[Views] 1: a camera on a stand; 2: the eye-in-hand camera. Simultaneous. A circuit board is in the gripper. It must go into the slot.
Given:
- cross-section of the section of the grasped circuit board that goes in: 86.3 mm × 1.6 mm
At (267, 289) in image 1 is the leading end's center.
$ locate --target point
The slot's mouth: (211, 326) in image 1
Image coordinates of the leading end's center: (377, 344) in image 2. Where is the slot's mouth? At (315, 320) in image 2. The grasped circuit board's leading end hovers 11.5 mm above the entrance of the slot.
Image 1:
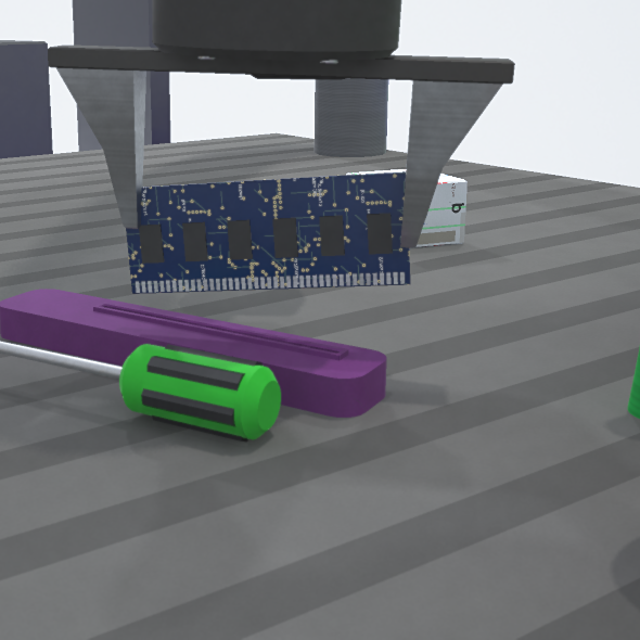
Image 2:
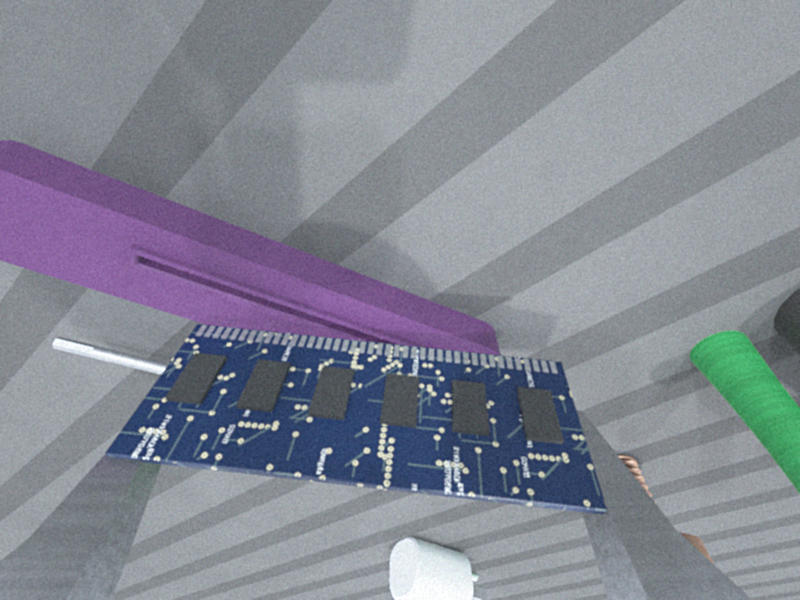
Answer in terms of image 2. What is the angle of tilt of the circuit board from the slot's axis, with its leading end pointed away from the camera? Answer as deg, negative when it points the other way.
+1.1
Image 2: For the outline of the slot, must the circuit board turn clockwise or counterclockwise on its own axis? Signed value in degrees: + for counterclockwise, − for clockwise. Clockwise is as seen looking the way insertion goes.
-22.6
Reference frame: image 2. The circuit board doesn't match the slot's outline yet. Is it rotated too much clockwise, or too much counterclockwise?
It's rotated too much counterclockwise.
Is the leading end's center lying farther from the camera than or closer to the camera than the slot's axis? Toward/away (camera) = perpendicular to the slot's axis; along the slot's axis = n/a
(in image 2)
Closer
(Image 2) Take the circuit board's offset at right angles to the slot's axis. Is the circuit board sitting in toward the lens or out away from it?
in
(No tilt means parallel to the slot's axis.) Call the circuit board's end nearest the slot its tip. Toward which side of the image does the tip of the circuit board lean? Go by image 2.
Right
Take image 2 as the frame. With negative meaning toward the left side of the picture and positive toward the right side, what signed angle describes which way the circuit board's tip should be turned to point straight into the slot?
-4.6°
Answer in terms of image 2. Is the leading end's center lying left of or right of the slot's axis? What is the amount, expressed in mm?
16.1 mm right
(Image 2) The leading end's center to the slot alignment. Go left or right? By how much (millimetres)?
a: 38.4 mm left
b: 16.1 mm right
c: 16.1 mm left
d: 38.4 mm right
c
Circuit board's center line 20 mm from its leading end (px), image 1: (262, 225)
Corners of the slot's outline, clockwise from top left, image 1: (104, 306), (108, 304), (335, 349), (332, 351)
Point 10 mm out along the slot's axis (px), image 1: (211, 295)
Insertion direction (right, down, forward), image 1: [0.02, 0.97, 0.24]
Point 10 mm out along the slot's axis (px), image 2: (308, 349)
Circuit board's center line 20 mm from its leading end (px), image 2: (364, 415)
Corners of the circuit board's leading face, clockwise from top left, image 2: (206, 324), (552, 360), (550, 364), (207, 329)
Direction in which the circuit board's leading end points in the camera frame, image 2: [0.08, -0.62, 0.78]
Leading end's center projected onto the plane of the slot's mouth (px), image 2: (379, 311)
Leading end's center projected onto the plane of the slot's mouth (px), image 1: (267, 324)
